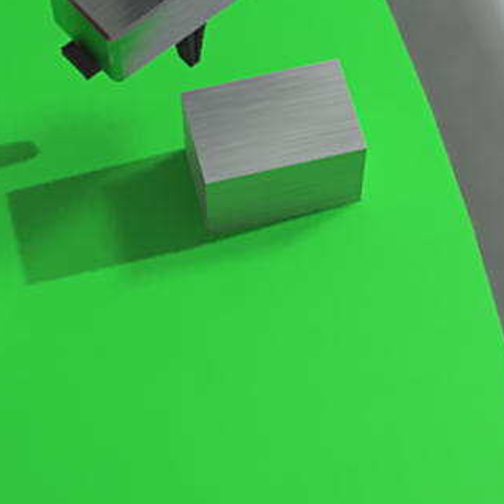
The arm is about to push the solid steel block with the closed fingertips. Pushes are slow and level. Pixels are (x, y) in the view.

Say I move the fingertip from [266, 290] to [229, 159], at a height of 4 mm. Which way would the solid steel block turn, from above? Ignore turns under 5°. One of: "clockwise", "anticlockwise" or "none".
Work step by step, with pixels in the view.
In the view, it goes mostly up.
The center of mass is at [272, 148]. Projected to the push's height, it's at [272, 170].
The push's line passes left of the center of mass.
Pushing up, left of the center of mass, turns it clockwise.
Answer: clockwise
